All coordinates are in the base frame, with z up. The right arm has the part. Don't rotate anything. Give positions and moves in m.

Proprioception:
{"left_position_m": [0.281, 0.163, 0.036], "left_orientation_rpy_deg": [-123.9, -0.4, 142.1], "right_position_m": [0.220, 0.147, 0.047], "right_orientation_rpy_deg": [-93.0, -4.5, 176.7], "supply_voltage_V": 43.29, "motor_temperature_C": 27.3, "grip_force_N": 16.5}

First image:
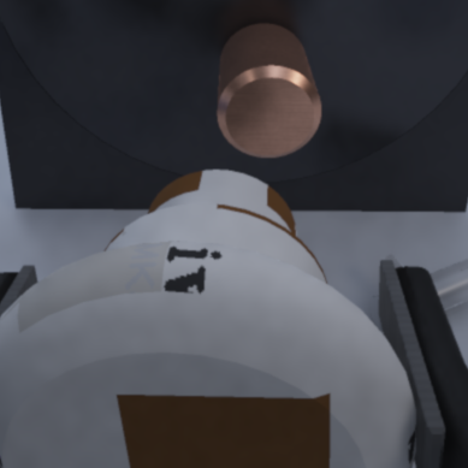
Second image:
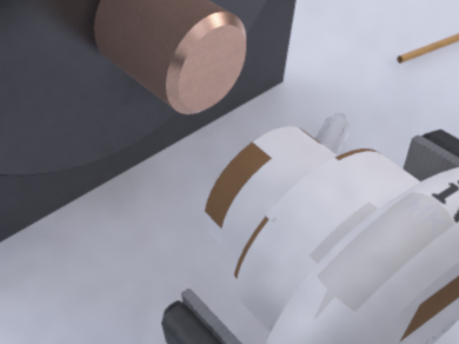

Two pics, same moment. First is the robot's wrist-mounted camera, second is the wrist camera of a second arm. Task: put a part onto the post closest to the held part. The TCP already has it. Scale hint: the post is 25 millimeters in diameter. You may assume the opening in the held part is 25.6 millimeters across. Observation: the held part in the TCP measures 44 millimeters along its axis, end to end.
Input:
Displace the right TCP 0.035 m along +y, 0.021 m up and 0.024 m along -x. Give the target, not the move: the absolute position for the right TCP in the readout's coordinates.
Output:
[0.196, 0.182, 0.068]
